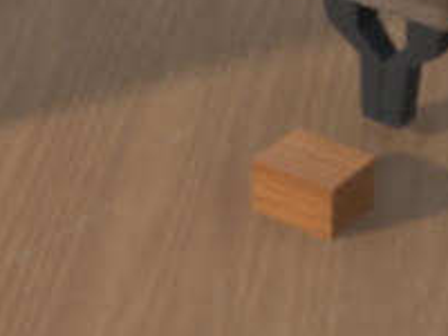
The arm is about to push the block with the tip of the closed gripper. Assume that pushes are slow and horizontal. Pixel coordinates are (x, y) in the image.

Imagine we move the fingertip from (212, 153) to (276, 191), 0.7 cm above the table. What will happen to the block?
It slides, and turns counterclockwise by about 10° (seen from above).

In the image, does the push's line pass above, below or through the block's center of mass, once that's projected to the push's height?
Below it

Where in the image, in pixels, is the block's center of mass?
(313, 183)

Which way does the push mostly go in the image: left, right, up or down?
right
